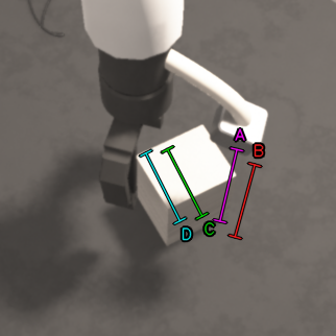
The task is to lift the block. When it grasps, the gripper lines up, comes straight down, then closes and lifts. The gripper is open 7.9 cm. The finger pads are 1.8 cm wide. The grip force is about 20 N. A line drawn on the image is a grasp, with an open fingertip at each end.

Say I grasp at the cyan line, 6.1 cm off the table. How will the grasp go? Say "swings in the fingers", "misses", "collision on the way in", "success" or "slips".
success
